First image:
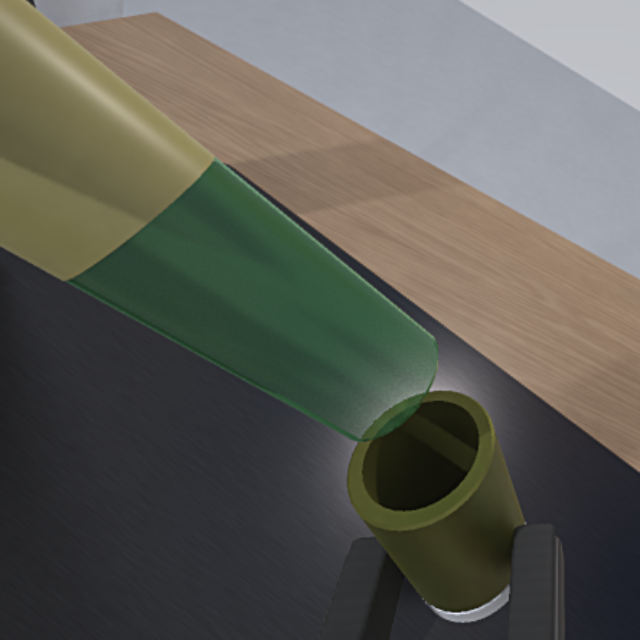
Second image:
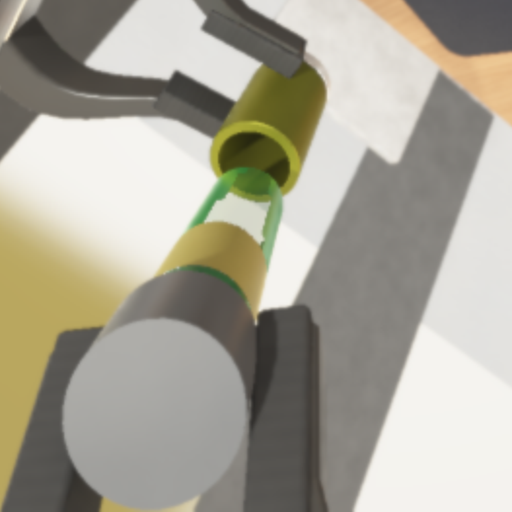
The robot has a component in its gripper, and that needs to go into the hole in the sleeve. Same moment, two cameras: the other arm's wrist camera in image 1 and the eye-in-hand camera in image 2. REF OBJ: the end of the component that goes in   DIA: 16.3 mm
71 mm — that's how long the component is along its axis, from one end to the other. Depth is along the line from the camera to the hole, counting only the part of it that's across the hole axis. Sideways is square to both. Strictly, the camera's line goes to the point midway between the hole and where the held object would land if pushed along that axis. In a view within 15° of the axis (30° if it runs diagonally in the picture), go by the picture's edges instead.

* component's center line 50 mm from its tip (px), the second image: (195, 319)
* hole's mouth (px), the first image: (421, 450)
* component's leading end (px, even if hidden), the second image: (245, 204)
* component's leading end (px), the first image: (395, 385)
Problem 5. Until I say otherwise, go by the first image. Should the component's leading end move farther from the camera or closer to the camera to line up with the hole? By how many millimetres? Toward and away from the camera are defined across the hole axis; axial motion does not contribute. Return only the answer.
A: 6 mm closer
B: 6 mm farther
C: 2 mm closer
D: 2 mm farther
C
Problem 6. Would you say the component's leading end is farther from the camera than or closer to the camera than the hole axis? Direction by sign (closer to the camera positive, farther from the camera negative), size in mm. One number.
-2
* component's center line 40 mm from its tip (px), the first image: (87, 174)
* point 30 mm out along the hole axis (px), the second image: (206, 261)
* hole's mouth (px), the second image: (253, 163)
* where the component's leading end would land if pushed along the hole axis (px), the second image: (262, 166)
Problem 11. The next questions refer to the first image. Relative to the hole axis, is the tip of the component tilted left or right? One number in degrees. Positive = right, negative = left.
22
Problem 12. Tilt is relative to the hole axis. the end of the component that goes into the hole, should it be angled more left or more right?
left
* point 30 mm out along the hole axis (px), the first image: (349, 309)
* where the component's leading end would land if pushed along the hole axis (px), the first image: (421, 438)
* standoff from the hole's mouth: 13 mm
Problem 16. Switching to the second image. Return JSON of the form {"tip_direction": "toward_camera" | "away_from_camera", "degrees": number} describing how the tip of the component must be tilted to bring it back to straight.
{"tip_direction": "toward_camera", "degrees": 24}
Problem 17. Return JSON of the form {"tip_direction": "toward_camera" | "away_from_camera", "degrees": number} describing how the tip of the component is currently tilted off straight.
{"tip_direction": "away_from_camera", "degrees": 24}
